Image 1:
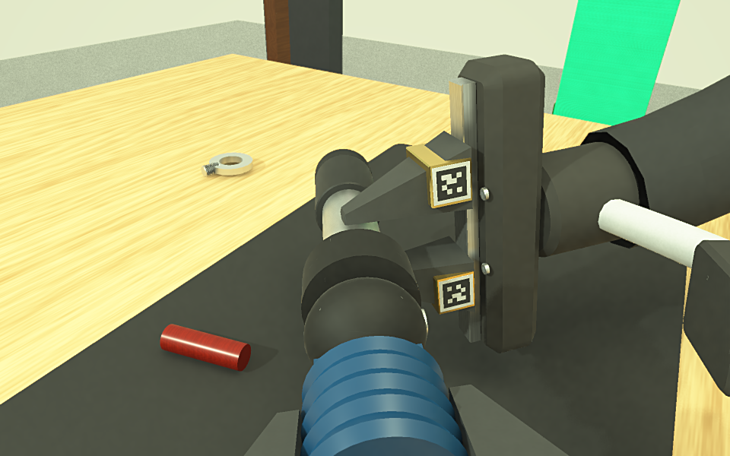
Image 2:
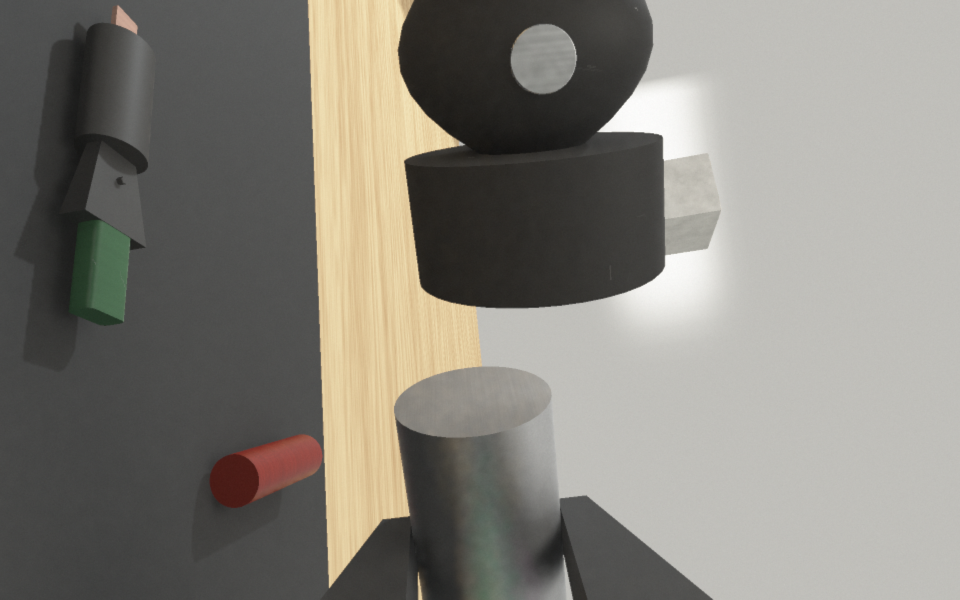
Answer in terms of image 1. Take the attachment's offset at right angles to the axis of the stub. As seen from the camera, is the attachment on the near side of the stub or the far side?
near

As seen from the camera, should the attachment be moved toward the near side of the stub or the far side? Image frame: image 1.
far

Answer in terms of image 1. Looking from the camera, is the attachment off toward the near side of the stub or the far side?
Near side
